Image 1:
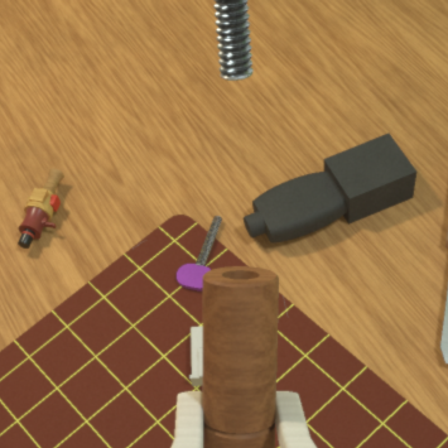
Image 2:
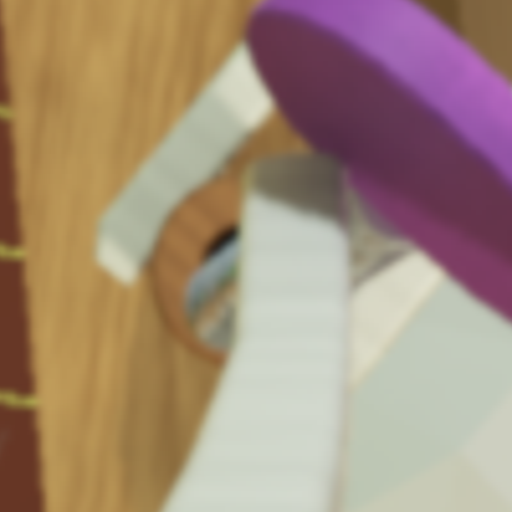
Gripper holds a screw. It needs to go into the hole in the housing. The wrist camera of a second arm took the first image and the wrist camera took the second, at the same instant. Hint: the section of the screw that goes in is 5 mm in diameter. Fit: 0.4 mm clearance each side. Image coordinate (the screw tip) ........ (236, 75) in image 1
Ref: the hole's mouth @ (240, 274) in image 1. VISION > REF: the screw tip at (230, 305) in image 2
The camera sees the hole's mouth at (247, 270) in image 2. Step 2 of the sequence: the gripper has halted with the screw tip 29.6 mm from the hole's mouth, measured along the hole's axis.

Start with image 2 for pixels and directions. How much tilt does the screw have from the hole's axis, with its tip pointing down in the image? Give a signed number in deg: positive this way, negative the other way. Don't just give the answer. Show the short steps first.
Tip at (230, 305)
30 mm back along its center line: (386, 202)
If it were straight, that would be at (204, 322)
The difference has a component of 119.4 px up in the image
At about 23.77 px/mm, that's 119.4 / 23.77 = 5.0 mm
Its back end leans asin(5.0 / 30) = 10° that way, so its tip points down in the image
So: 10
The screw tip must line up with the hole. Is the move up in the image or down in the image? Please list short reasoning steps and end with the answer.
Tip at (230, 305), hole at (247, 270)
Gap along the axis ≈ 29.6 mm
Pushed straight in, it lands at (247, 294)
Its miss has a component of 23.5 px down in the image
Scale that way ≈ 16.83 px/mm
Offset = 23.5 / 16.83 = 1.4 mm
So: Up
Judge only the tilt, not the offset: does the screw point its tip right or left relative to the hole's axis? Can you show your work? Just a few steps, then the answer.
Tip at (230, 305)
30 mm back along its center line: (386, 202)
If it were straight, that would be at (204, 322)
The difference has a component of 181.0 px right
At about 23.58 px/mm, that's 181.0 / 23.58 = 7.7 mm
Its back end leans asin(7.7 / 30) = 15° that way, so its tip points left
So: Left
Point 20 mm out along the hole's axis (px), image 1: (242, 143)
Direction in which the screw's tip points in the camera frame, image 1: [0.10, 0.83, 0.55]
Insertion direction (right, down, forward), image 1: [0.00, 0.96, 0.29]
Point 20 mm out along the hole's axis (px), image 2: (236, 275)
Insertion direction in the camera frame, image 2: [-0.01, 0.12, 0.99]
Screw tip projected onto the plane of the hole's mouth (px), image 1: (234, 273)
